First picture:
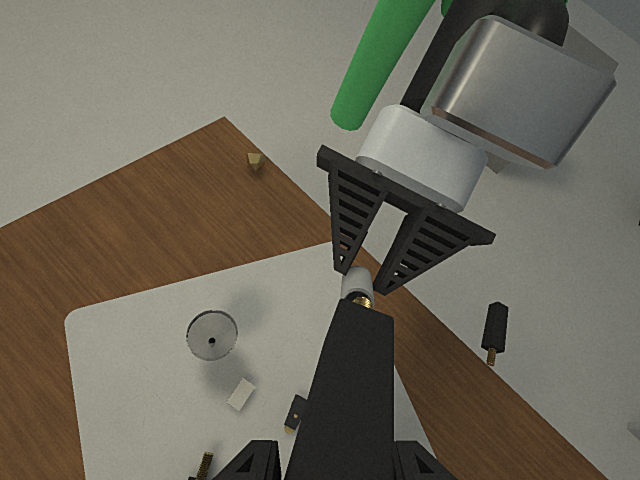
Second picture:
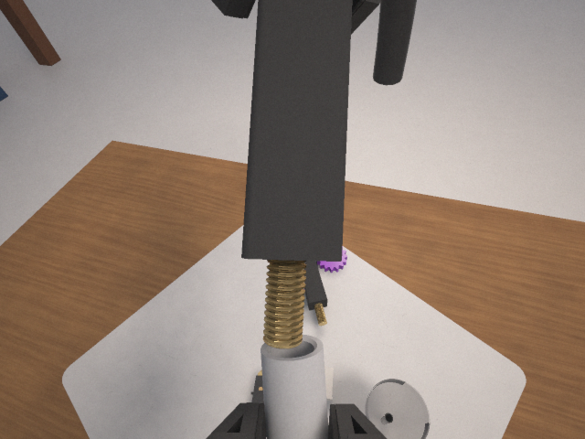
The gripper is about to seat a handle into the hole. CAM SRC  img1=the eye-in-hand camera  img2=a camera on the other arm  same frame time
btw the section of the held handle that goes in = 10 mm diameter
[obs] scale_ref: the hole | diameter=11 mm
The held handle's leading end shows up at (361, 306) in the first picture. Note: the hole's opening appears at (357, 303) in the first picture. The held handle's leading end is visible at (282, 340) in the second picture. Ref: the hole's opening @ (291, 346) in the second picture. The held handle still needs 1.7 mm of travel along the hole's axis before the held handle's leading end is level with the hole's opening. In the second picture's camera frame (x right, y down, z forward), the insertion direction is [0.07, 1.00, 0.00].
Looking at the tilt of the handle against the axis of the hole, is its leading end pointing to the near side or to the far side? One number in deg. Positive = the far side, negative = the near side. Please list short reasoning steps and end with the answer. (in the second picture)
If it were straight, the handle would be seen about 68° from end-on
It's seen about 66° from end-on
Its rear end leans 68 - 66 = 2° to the near side, so its leading end points to the far side
Answer: 2
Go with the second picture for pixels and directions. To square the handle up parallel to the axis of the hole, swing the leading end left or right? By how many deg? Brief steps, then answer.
Leading end at (282, 340)
50 mm back along its center line: (293, 134)
If it were straight, that would be at (269, 136)
The difference has a component of 24.3 px right
At about 4.14 px/mm, that's 24.3 / 4.14 = 5.9 mm
Its rear end leans asin(5.9 / 50) = 7° that way, so its leading end points left
Answer: 7° right
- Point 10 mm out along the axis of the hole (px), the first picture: (357, 315)
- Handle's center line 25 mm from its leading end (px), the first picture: (357, 335)
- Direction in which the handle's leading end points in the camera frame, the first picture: [0.19, -0.24, 0.95]
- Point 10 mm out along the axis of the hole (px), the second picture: (289, 305)
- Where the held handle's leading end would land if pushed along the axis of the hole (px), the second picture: (283, 347)
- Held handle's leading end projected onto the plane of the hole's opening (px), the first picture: (361, 304)
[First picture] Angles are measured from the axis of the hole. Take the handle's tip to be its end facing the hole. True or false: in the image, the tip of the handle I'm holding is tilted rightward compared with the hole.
True
